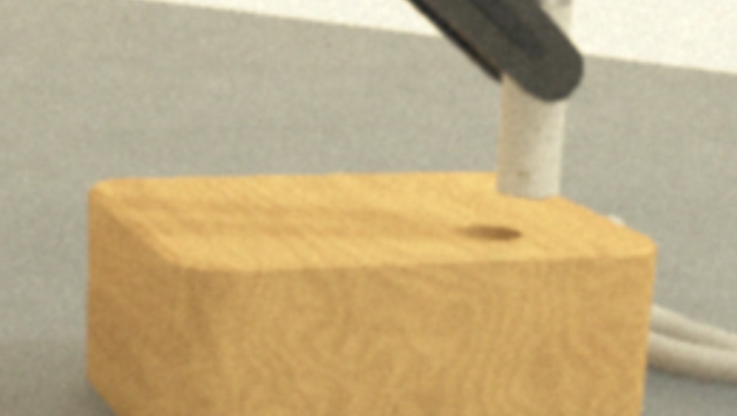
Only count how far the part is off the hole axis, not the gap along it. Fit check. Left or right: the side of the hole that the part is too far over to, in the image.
Right
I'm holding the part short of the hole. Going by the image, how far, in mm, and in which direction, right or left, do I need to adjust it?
5.7 mm, left
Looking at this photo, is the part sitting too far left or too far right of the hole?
It's sitting too far right.
